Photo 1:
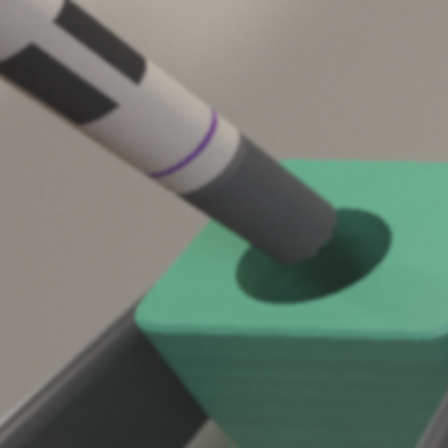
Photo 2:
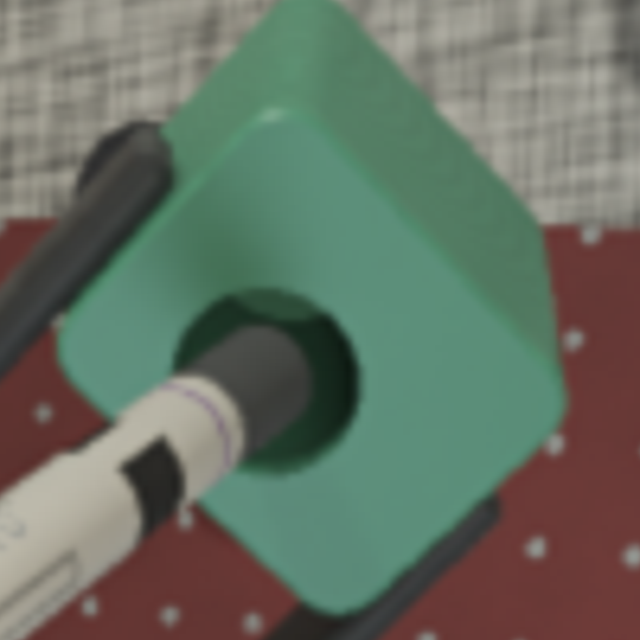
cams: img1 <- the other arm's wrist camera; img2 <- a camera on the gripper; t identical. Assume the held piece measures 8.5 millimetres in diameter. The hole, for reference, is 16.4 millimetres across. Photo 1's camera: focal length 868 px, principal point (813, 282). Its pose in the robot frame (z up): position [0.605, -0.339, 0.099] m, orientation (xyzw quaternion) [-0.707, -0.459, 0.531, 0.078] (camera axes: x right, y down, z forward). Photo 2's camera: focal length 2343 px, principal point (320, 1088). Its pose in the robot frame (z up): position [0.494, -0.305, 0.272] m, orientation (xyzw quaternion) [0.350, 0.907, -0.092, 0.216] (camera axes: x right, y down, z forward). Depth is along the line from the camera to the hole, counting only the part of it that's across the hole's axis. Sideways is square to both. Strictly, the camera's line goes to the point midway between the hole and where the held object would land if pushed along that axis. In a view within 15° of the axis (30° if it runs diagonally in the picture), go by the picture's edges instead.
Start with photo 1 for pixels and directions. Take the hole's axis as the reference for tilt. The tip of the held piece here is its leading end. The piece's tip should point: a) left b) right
a

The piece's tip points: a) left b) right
b

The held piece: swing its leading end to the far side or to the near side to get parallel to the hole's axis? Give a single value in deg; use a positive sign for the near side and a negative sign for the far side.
2

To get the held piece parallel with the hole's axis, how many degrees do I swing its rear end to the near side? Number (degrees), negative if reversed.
-2

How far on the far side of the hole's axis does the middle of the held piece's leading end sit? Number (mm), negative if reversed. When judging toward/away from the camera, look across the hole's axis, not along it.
1.5
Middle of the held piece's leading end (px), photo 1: (309, 236)
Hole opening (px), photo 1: (315, 253)
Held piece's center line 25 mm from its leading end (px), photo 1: (98, 83)
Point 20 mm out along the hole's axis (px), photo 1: (233, 98)
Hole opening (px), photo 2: (266, 384)
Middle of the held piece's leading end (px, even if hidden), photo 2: (269, 373)
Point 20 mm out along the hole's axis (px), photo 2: (251, 472)
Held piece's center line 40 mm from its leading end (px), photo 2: (34, 549)
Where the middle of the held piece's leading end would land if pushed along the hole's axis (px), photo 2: (270, 367)
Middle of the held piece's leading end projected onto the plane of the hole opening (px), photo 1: (314, 245)

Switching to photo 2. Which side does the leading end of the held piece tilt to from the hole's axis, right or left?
Right

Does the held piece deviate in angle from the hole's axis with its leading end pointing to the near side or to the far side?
Near side

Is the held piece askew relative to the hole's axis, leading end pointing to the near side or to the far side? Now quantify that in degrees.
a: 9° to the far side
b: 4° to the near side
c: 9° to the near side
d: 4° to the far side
b
